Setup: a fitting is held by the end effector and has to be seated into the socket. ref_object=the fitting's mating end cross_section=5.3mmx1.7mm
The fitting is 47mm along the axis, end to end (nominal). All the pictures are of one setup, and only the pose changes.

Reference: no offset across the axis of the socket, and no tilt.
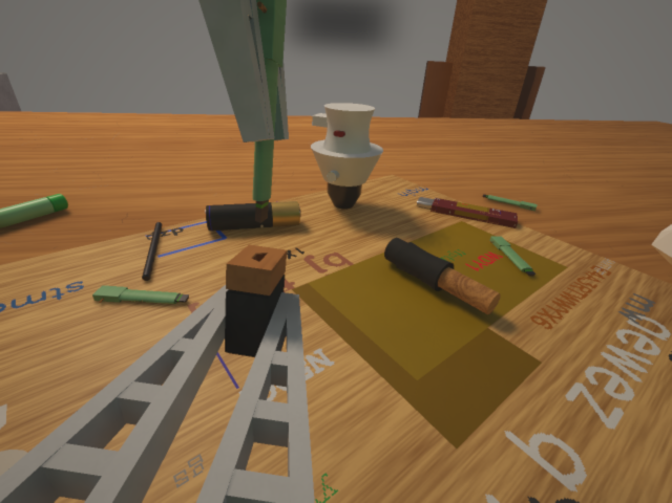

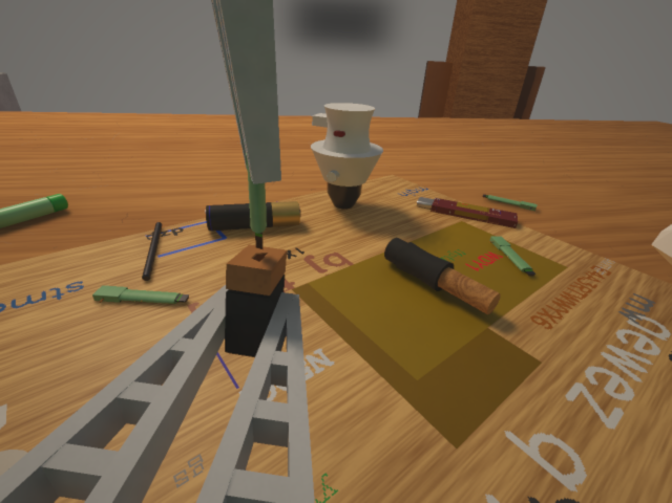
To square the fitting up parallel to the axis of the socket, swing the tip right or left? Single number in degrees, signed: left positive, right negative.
5
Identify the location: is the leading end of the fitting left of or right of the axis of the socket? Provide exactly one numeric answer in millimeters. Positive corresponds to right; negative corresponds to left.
0
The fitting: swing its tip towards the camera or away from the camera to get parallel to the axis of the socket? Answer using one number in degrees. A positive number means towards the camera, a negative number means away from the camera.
12

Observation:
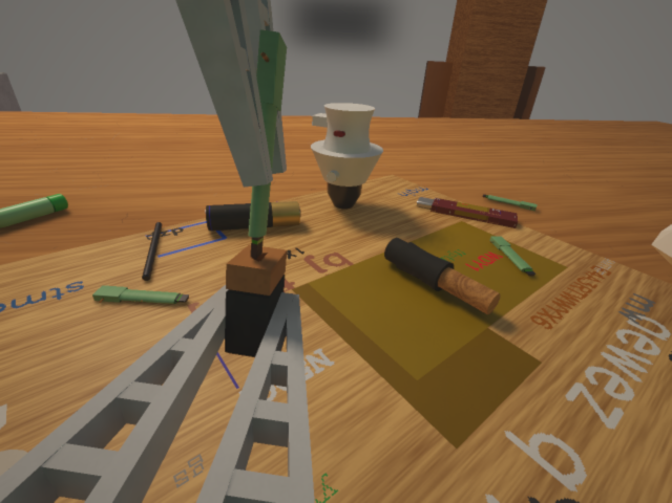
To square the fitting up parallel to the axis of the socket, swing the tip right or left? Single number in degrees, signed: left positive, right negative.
-2
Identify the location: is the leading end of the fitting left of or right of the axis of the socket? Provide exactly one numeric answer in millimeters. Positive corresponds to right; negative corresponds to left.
-1
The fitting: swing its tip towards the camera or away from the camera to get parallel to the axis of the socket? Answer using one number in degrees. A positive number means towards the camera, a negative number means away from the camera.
-6

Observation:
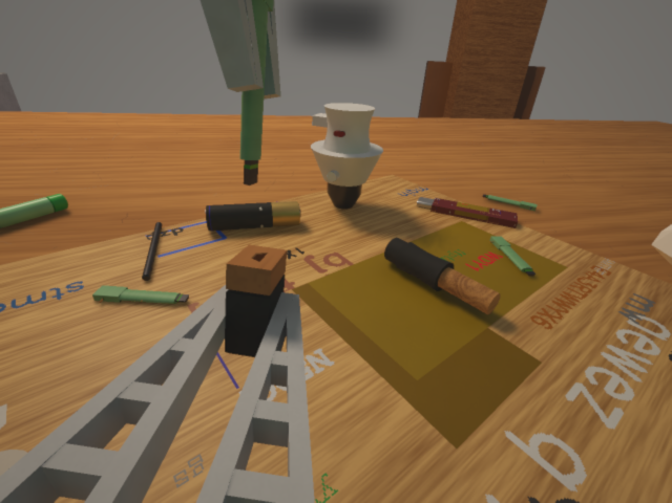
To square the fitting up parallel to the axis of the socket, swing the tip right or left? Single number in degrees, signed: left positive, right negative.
0
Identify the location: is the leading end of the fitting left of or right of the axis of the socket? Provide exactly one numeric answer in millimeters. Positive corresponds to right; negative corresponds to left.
-3
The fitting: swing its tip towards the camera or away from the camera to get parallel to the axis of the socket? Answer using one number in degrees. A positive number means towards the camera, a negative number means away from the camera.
0

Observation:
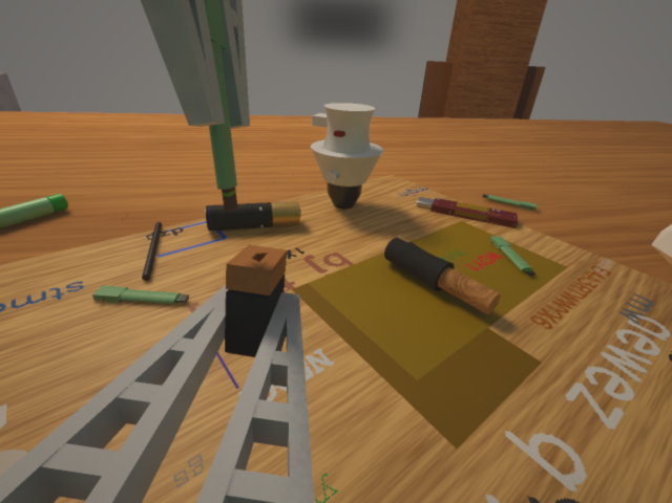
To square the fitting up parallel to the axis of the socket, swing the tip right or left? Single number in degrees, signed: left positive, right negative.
8
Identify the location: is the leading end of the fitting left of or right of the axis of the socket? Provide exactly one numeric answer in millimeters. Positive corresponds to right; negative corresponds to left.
-7
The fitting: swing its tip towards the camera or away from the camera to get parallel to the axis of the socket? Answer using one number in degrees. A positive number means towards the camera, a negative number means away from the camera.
-2

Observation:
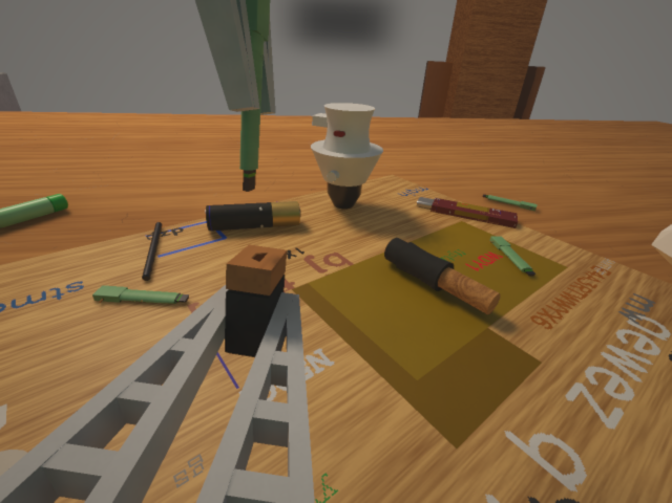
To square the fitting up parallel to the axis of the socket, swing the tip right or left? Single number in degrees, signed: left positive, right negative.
0
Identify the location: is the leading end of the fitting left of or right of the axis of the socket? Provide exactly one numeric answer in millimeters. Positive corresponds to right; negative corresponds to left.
-3
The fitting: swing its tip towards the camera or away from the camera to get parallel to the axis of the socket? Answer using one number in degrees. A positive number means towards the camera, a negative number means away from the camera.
0

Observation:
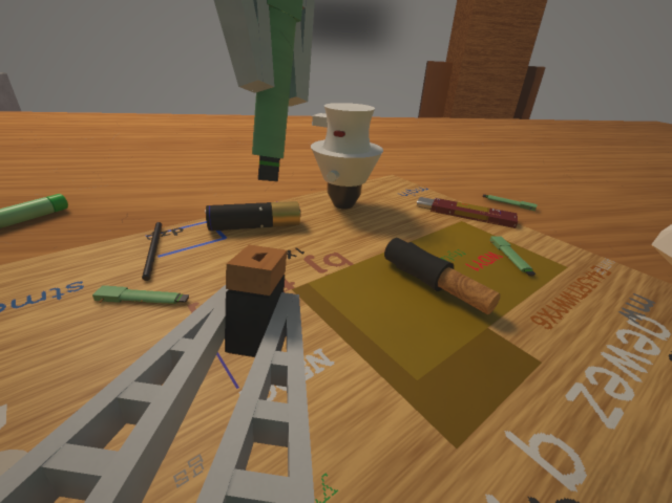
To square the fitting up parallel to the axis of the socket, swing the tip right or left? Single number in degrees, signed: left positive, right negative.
-2
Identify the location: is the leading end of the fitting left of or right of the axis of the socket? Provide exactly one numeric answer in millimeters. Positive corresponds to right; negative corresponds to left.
1
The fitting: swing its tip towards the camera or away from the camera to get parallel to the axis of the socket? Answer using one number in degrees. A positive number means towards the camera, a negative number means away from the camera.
-5

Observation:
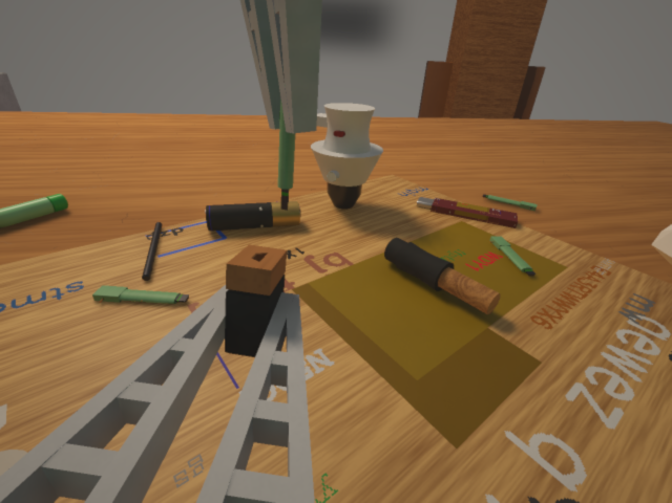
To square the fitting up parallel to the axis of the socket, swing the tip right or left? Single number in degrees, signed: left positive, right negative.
2
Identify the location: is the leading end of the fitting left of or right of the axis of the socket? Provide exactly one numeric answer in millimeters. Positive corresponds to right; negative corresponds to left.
5
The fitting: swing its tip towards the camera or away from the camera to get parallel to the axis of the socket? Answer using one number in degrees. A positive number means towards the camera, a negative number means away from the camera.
1
